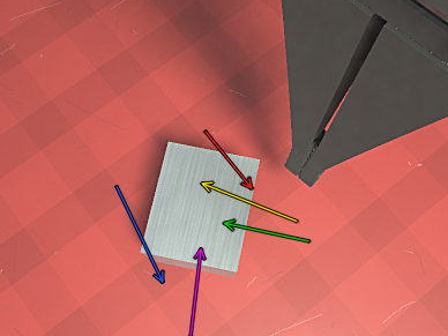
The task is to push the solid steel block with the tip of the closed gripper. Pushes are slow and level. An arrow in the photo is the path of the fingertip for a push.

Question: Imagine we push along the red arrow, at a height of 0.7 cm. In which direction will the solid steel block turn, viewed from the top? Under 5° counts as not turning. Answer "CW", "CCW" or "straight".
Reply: CW
